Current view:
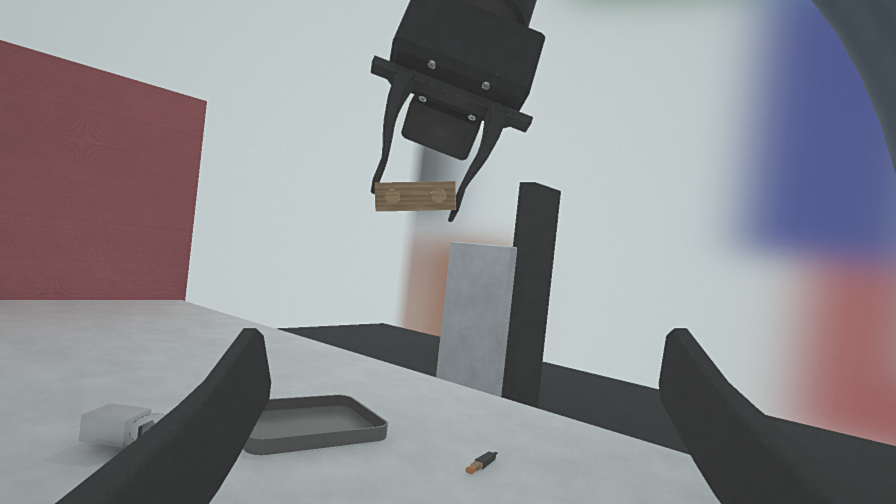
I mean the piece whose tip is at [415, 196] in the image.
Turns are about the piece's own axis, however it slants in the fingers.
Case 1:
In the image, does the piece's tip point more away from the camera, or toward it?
toward

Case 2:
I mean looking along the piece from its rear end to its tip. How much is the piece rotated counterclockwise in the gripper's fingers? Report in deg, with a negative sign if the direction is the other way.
-21

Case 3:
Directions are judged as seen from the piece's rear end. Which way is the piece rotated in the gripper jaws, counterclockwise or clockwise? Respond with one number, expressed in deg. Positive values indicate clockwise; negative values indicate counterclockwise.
21

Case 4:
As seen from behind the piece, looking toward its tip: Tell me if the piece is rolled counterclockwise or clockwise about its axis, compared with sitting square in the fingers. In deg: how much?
clockwise, 21°
